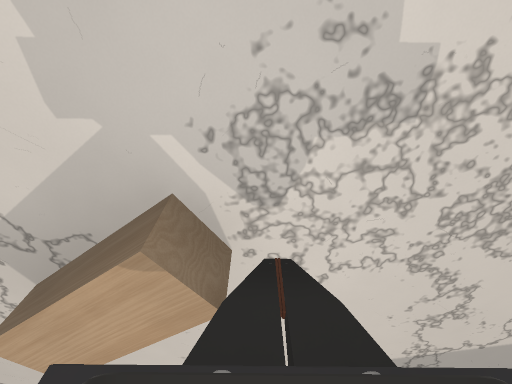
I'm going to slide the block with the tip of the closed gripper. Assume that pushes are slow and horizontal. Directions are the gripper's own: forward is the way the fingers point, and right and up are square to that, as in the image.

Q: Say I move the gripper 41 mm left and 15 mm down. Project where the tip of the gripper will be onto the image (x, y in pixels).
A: [188, 281]

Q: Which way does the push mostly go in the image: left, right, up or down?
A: left

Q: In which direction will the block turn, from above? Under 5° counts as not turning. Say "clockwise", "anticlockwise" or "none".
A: none

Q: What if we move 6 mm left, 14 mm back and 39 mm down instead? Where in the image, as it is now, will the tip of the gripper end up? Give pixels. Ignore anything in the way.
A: [261, 341]
